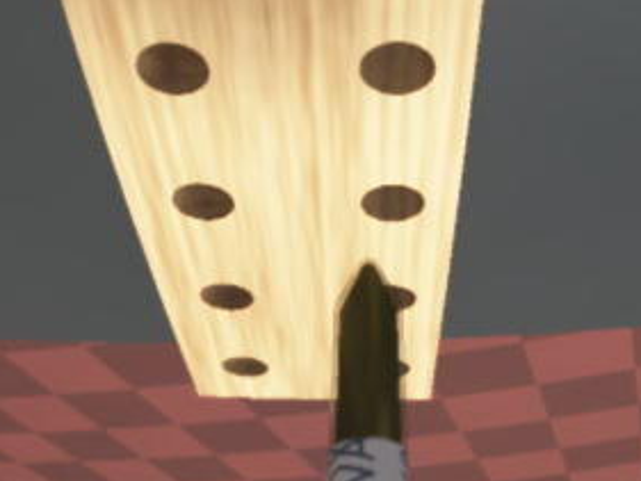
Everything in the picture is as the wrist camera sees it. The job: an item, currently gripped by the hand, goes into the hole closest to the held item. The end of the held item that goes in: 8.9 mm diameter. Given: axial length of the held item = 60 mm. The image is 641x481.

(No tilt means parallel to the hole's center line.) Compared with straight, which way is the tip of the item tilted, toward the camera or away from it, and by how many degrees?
Away from the camera, 9°

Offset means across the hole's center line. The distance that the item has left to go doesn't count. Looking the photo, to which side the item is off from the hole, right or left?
Left
